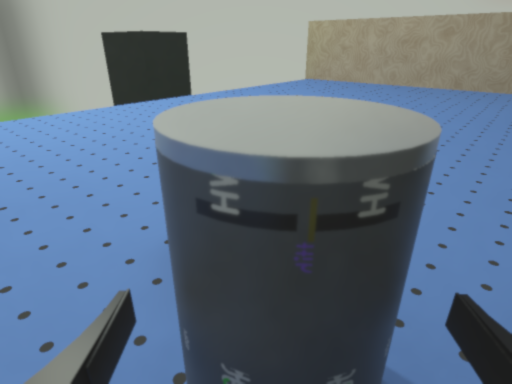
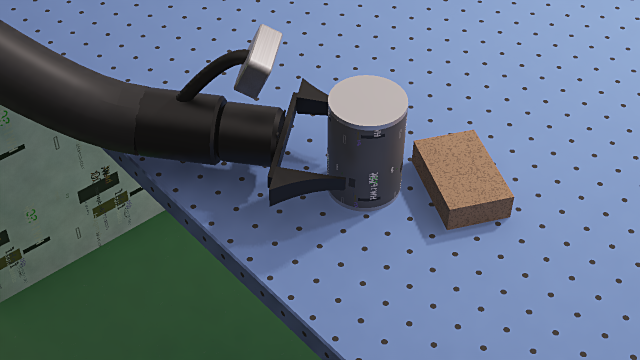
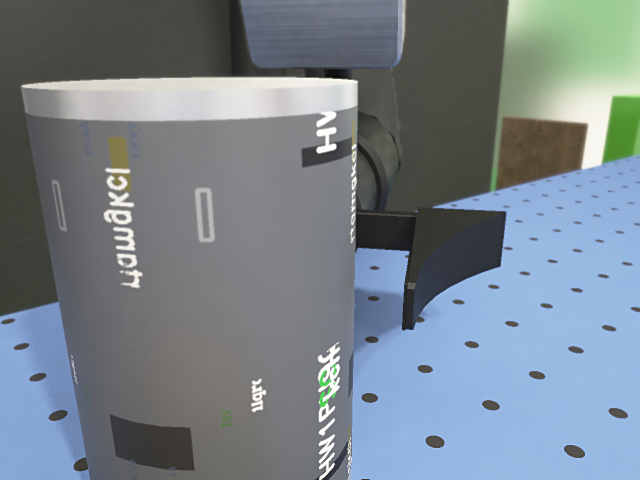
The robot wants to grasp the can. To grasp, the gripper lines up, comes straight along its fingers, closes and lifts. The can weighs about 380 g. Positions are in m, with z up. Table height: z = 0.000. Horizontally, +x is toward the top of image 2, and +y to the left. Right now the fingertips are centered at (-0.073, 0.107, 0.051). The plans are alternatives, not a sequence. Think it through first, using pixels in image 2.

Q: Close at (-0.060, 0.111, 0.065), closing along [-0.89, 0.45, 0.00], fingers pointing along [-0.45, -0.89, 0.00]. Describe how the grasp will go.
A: Open fingertips: (325, 158) and (370, 97)
Their height above the table: 0.065 m
Way in: clear.
The fingers overlap it by 0.017 m from their tips.
They meet a corner or a slope.
That's too steep for friction to hold.
Answer: It slips out as the fingers close.

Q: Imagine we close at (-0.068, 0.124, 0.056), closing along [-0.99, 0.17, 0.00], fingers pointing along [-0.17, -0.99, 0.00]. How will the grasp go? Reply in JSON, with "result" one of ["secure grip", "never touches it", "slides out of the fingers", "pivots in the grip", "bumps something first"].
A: Open fingertips: (326, 175) and (343, 107)
Their height above the table: 0.056 m
Way in: clear.
The fingers overlap it by 0.008 m from their tips.
They meet a corner or a slope.
That's too steep for friction to hold.
Answer: {"result": "slides out of the fingers"}

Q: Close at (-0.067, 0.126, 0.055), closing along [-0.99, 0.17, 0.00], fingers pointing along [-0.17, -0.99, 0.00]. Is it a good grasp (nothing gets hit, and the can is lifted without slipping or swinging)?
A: Open fingertips: (324, 175) and (341, 106)
Their height above the table: 0.055 m
Way in: clear.
The fingers overlap it by 0.006 m from their tips.
They only catch its edge, so the first finger pushes it aside.
Answer: No.

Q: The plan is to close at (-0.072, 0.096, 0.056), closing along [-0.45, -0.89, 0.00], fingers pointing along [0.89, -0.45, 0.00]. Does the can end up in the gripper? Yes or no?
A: Open fingertips: (317, 126) and (412, 158)
Their height above the table: 0.056 m
Way in: clear.
The fingers overlap it by 0.038 m from their tips.
Width at the pads: 0.073 m
Once gripped, the pads press on it head-on.
Weight: about 380 g
Center of mass: (365, 144)
The pads can hold that.
Answer: Yes
